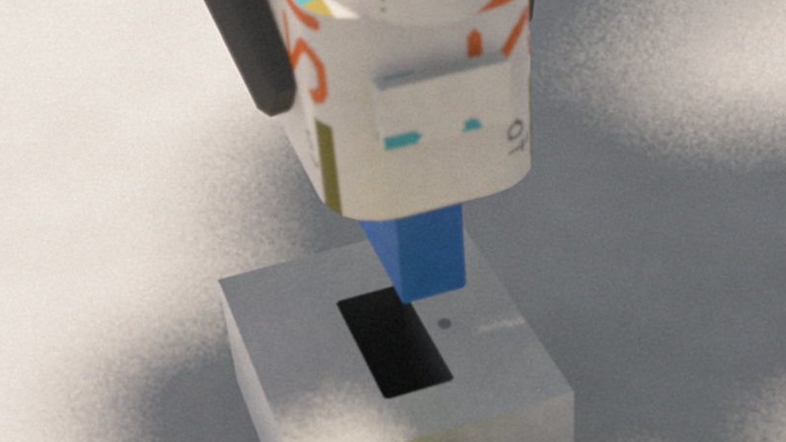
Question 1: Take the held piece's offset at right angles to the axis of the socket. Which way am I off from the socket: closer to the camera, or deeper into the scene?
Closer to the camera.
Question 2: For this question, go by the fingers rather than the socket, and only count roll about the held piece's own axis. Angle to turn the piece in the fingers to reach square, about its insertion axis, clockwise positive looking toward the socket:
-7.4°
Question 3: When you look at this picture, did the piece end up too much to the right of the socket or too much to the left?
right
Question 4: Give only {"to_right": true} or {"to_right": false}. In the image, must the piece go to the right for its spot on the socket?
{"to_right": false}
